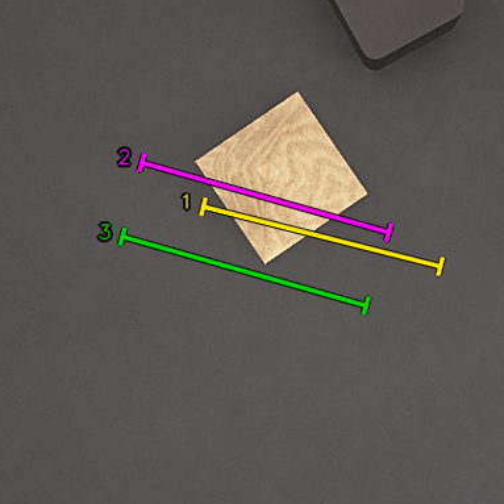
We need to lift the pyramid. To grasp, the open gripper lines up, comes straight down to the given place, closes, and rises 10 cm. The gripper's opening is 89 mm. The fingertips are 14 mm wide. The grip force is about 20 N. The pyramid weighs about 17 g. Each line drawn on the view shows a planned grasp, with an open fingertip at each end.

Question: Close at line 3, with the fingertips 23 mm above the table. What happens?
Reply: The fingers miss it, and close on air.
